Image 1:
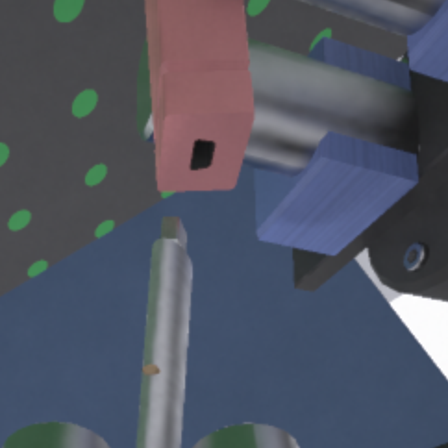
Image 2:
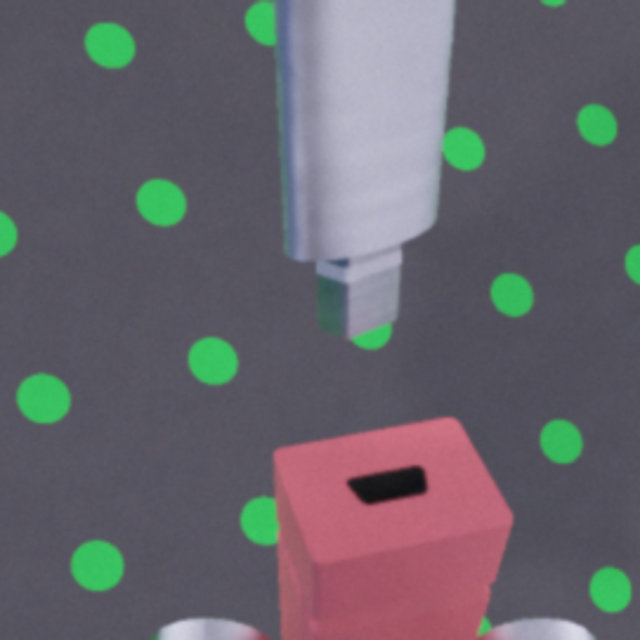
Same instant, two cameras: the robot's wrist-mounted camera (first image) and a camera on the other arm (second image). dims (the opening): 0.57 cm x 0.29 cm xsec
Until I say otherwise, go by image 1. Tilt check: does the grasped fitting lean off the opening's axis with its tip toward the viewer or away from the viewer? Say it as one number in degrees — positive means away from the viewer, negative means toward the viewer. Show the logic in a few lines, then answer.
Tip at (175, 227)
20 mm back along its center line: (164, 371)
If it were straight, that would be at (185, 372)
The difference has a component of 1.7 px toward the viewer
At about 3.07 px/mm, that's 1.7 / 3.07 = 0.6 mm
Its rear end leans asin(0.6 / 20) = 2° that way, so its tip points away from the viewer
Answer: 2
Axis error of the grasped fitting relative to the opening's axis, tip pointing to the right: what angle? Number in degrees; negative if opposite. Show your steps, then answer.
Tip at (175, 227)
20 mm back along its center line: (164, 371)
If it were straight, that would be at (185, 372)
The difference has a component of 20.8 px to the left
At about 8.1 px/mm, that's 20.8 / 8.1 = 2.6 mm
Its rear end leans asin(2.6 / 20) = 7° that way, so its tip points to the right
Answer: 7
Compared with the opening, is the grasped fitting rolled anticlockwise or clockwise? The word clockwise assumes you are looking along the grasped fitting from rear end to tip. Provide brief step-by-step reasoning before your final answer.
Across its tip, its midline runs from (166, 228) to (183, 226)
Matched to the opening, that would run from (166, 226) to (183, 227)
So it's rolled about 21° anticlockwise
Answer: anticlockwise
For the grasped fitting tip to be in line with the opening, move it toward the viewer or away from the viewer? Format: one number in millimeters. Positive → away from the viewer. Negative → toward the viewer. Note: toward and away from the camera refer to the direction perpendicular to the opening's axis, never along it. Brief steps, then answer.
Image 1: tip at (175, 227), opening at (202, 155)
Image 2: tip at (361, 323), opening at (390, 485)
Let g be the gap along the axis, d the offset away from image 1's camera, and s the offset to the right in image 1
s ≈ -4.2 mm
In image 1 it looks 7.6 mm out along the axis: 0.78 g + 0.63 d + 0.02 s = 7.6
In image 2 it looks 9.1 mm out along the axis: 0.74 g - 0.37 d - 0.56 s = 9.1
Solving: g = 9.4 mm, d = 0.6 mm
Answer: -0.6
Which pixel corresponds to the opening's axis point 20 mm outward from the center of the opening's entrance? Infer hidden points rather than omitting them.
(214, 296)
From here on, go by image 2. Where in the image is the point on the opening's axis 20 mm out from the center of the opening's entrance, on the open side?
(428, 153)
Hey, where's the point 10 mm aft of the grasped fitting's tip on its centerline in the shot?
(365, 121)
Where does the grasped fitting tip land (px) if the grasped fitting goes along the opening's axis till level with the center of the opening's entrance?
(353, 449)
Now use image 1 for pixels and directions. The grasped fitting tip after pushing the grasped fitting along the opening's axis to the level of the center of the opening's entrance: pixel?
(170, 163)
